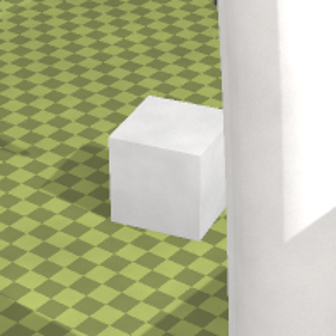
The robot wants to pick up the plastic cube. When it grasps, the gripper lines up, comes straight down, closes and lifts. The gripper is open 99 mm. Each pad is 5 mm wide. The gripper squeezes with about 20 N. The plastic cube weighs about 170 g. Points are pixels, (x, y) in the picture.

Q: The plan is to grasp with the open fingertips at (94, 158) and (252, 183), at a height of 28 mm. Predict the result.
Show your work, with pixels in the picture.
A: Way in: clear.
The fingers overlap it by 29 mm from their tips.
Width at the pads: 57 mm
Once gripped, the pads press on it about 5° from head-on.
Weight: about 170 g
Center of mass: (173, 166), 3 mm horizontally from the middle of where it's gripped
The pads can hold that.
Answer: It's held firmly, and lifts cleanly.
